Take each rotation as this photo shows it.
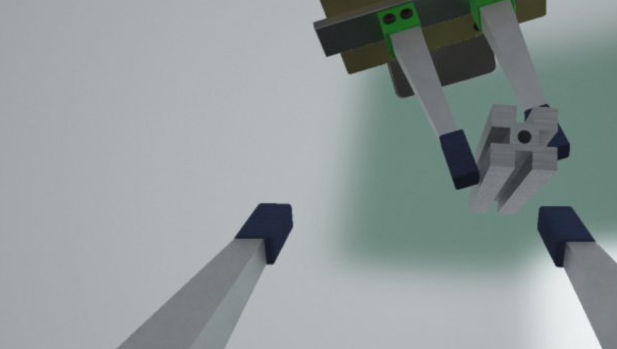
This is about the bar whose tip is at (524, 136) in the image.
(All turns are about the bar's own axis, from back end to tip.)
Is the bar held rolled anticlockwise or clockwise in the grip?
clockwise
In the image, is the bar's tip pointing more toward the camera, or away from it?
toward
